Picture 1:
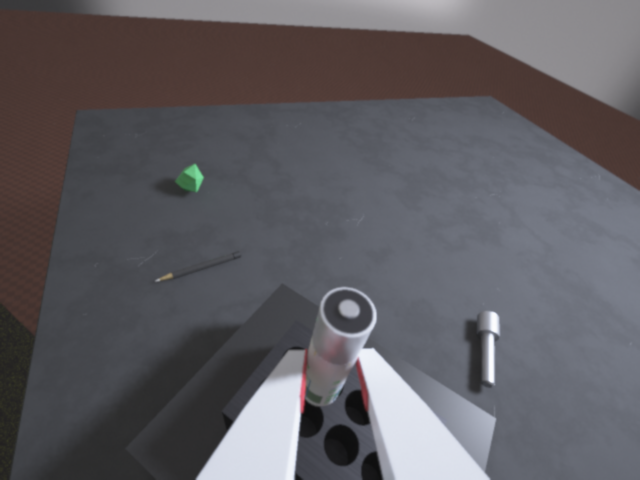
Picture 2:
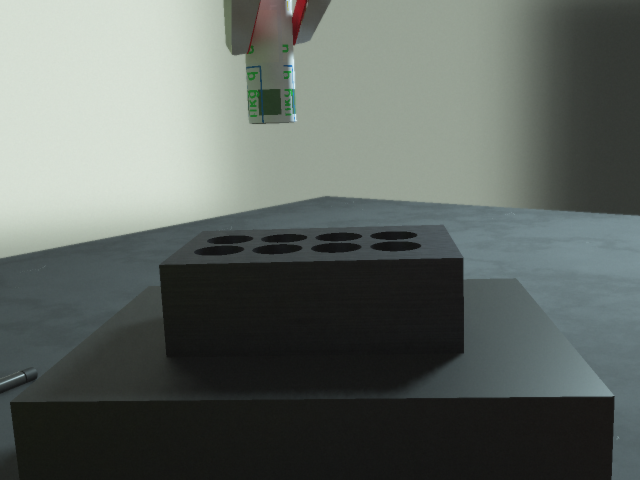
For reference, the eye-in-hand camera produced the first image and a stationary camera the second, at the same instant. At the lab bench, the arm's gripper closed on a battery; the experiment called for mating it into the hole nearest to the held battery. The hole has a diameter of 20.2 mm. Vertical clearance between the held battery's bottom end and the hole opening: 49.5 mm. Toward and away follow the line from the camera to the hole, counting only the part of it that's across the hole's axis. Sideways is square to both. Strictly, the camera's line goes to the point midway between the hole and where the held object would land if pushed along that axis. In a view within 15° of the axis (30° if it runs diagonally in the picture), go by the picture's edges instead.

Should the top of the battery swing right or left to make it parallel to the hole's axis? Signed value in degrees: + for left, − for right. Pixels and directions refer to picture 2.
0

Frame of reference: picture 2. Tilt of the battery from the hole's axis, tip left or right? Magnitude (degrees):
0 deg

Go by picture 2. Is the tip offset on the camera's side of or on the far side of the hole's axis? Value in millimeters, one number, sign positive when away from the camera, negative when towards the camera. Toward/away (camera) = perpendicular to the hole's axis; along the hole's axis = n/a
1
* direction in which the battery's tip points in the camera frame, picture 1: [-0.14, 0.69, 0.71]
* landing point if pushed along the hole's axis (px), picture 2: (278, 248)
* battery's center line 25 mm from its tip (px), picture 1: (328, 362)
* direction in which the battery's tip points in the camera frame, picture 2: [0.04, 0.98, 0.18]
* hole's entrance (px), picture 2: (277, 249)
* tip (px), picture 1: (319, 385)
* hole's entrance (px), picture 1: (306, 417)

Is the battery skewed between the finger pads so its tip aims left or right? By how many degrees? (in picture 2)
9 deg left
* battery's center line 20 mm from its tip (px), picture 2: (270, 69)
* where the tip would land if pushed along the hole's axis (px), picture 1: (308, 417)
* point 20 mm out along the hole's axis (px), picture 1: (310, 406)
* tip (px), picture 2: (272, 123)
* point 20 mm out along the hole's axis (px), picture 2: (274, 199)
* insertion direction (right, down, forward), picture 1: [-0.14, 0.69, 0.71]

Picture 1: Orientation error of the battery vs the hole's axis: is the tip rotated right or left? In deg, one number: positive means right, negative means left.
0
